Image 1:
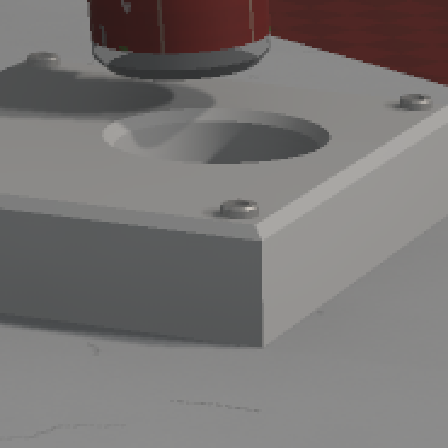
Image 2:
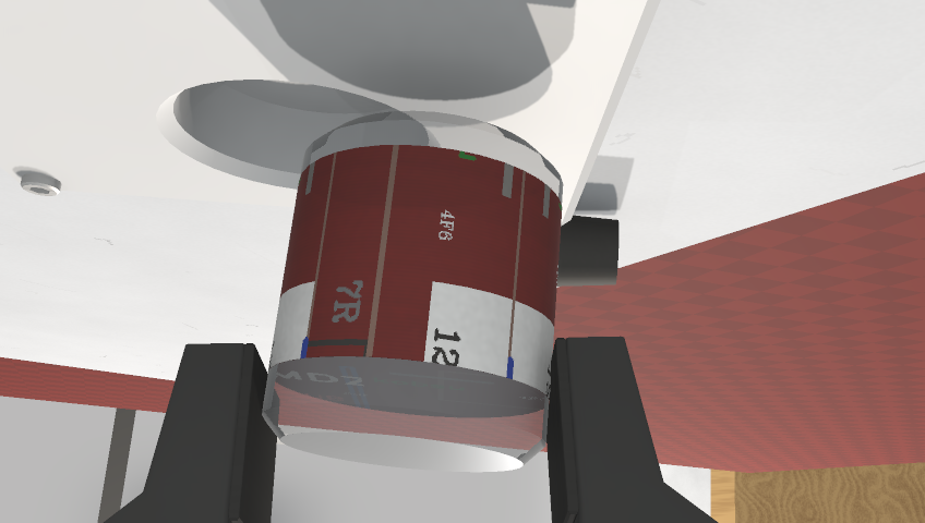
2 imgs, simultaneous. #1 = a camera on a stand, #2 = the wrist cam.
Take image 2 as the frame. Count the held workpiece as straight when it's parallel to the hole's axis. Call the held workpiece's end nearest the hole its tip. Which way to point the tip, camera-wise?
Toward the camera.
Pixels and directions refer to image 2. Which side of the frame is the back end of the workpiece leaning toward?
Left
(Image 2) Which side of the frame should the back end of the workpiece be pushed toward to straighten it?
Right
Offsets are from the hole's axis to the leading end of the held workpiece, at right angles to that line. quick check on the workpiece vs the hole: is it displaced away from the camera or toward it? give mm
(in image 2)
toward the camera, 14.4 mm
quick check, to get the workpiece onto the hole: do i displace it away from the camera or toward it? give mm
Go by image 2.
away from the camera, 14.4 mm
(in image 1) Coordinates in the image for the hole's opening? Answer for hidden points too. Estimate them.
(216, 135)
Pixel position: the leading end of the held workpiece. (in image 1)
(183, 62)
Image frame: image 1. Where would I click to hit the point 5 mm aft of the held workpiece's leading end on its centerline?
(180, 30)
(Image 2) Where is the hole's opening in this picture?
(301, 143)
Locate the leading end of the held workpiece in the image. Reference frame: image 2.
(435, 162)
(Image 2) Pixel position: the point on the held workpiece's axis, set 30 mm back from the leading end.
(402, 453)
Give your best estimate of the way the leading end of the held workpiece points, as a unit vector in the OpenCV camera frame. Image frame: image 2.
[0.09, -0.94, 0.32]
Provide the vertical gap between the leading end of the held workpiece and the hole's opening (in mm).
6.2 mm
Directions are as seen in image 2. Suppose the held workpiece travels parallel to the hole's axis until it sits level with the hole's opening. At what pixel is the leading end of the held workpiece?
(439, 108)
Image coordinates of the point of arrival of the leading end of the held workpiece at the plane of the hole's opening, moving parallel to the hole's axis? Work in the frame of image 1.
(183, 102)
